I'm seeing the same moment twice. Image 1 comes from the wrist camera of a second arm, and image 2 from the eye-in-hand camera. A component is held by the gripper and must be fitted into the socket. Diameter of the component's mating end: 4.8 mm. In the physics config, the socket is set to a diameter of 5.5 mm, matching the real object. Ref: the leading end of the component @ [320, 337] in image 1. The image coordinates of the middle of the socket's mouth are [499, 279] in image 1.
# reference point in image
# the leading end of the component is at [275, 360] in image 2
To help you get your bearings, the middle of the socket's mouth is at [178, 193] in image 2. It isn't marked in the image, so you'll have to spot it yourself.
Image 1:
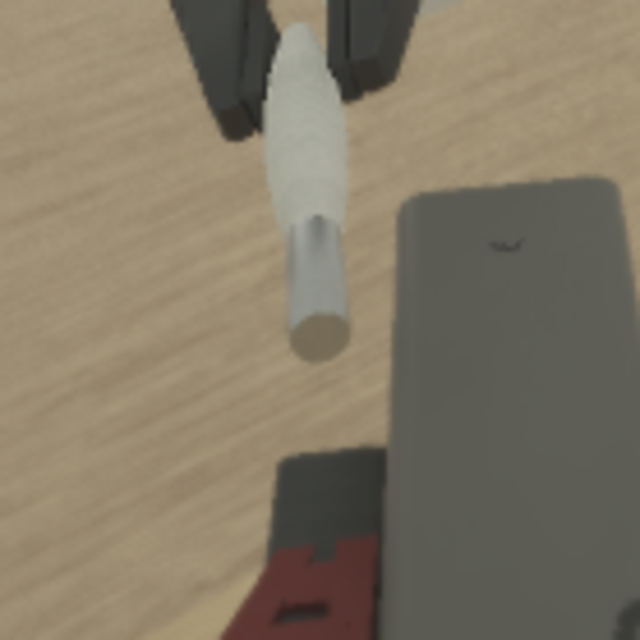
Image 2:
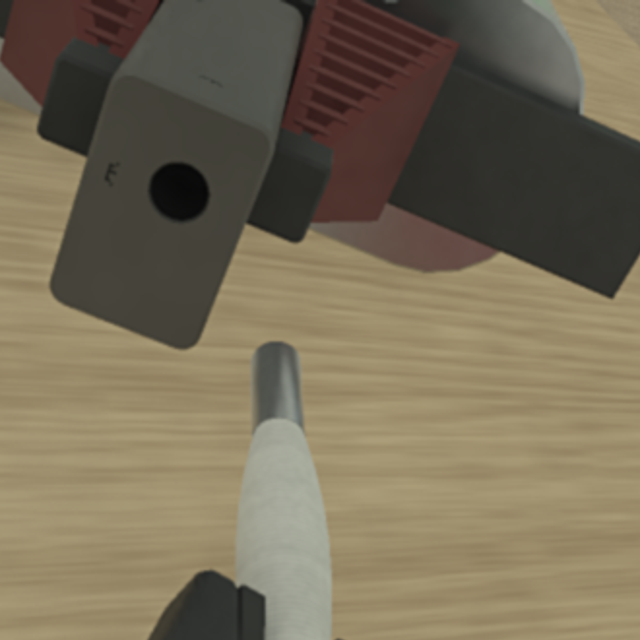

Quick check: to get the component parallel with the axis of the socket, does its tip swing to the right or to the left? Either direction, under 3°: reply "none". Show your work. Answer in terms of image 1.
Tip at [320, 337]
30 mm back along its center line: [304, 125]
If it were straight, that would be at [344, 94]
The difference has a component of 39.6 px to the left
At about 10.62 px/mm, that's 39.6 / 10.62 = 3.7 mm
Its tail end leans asin(3.7 / 30) = 7° that way, so its tip points to the right
=> left
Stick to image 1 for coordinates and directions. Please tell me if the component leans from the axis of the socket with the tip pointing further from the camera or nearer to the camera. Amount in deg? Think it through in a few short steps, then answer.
Tip at [320, 337]
30 mm back along its center line: [304, 125]
If it were straight, that would be at [344, 94]
The difference has a component of 27.9 px further from the camera
At about 8.66 px/mm, that's 27.9 / 8.66 = 3.2 mm
Its tail end leans asin(3.2 / 30) = 6° that way, so its tip points nearer to the camera
=> nearer, 6°
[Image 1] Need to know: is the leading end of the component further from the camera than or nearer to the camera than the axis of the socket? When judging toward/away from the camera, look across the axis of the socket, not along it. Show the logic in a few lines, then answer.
Image 1: tip at [320, 337], socket at [499, 279]
Image 2: tip at [275, 360], socket at [178, 193]
Let g be the gap along the axis, d the offset away from image 1's camera, and s the offset to the right in image 1
s ≈ -13.1 mm
In image 1 it looks -2.9 mm out along the axis: 0.69 g - 0.73 d - 0.06 s = -2.9
In image 2 it looks 10.5 mm out along the axis: 0.35 g + 0.93 d + 0.12 s = 10.5
Solving: g = 6.0 mm, d = 10.7 mm
=> further
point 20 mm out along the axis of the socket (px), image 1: [491, 104]
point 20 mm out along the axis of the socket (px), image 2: [145, 277]
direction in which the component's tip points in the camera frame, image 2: [-0.02, -0.70, 0.72]
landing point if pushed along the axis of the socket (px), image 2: [280, 333]
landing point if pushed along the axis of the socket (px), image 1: [314, 401]
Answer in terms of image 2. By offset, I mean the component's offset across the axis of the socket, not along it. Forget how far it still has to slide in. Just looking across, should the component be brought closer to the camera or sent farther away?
closer
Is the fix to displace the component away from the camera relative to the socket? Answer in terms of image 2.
No
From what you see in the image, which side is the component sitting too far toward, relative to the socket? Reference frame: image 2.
The right
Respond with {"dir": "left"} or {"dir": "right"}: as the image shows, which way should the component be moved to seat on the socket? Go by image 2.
{"dir": "left"}
